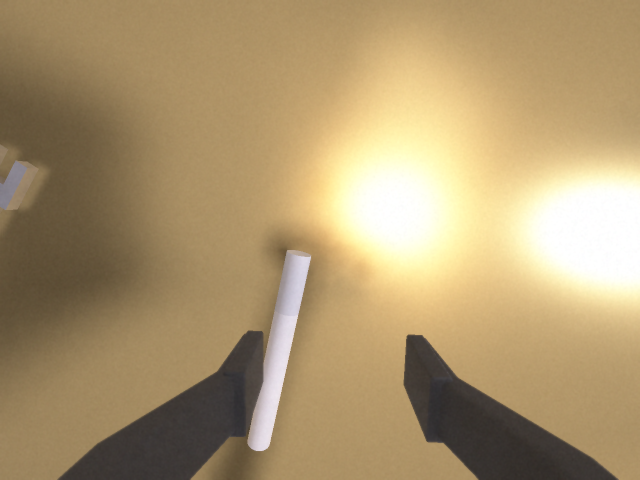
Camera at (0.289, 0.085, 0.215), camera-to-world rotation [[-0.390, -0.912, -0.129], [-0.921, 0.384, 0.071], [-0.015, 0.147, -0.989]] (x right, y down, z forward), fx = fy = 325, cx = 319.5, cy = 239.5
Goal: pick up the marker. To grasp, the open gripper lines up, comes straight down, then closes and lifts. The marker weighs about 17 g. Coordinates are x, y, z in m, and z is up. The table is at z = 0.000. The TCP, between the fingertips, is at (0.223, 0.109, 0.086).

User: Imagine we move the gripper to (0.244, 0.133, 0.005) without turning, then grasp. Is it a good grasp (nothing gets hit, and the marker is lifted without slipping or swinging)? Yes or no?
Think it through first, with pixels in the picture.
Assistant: Open fingertips: (239, 282) and (329, 284)
Their height above the table: 0.005 m
Way in: clear.
The fingers overlap it by 0.011 m from their tips.
Width at the pads: 0.018 m
Once gripped, the pads press on it head-on.
Weight: about 17 g
Center of mass: (278, 351), 0.048 m horizontally from the middle of where it's gripped
The pads can hold that.
Answer: Yes

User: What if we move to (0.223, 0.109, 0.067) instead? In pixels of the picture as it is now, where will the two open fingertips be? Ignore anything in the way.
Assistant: (270, 337) and (395, 340)

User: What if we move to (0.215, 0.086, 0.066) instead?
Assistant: (320, 333) and (444, 336)

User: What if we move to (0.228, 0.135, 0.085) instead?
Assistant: (202, 366) and (341, 370)
